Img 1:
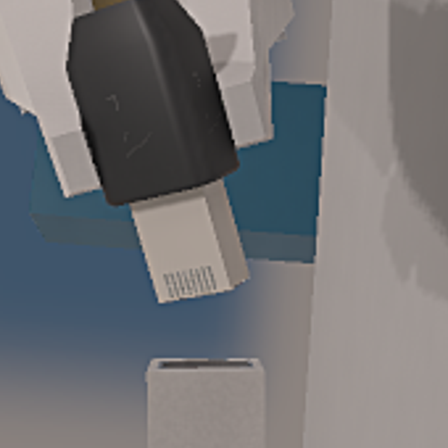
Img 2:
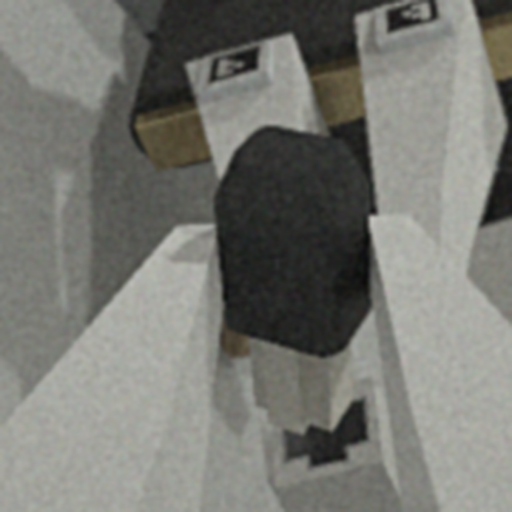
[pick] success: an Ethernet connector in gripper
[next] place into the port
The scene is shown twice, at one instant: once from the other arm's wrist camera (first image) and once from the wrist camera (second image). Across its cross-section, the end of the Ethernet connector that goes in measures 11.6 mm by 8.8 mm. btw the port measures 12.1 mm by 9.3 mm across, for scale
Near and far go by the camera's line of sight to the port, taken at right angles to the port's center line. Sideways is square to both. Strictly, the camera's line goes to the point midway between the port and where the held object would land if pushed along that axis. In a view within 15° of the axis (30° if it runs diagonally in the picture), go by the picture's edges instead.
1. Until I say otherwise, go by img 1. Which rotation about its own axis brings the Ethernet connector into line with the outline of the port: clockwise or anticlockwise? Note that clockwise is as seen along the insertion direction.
anticlockwise
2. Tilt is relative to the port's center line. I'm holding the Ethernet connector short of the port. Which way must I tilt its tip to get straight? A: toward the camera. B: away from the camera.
A
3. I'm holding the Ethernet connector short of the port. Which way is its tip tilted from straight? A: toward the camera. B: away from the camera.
B
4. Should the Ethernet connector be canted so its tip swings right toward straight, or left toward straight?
Left
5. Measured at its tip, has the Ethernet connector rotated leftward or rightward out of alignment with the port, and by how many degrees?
Rightward, 16°
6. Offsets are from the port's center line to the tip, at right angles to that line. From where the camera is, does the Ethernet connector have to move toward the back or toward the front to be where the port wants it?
front
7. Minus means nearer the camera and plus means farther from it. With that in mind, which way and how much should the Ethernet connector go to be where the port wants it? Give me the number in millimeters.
-2.9 mm
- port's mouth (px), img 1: [205, 364]
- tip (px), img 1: [204, 290]
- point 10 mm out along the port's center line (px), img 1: [204, 292]
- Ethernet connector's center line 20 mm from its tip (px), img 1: [164, 153]
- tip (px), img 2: [303, 403]
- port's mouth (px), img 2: [325, 429]
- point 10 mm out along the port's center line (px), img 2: [303, 386]
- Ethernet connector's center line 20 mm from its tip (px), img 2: [296, 285]
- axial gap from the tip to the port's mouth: 10.2 mm
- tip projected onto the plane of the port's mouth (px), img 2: [326, 446]
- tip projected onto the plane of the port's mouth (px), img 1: [205, 362]
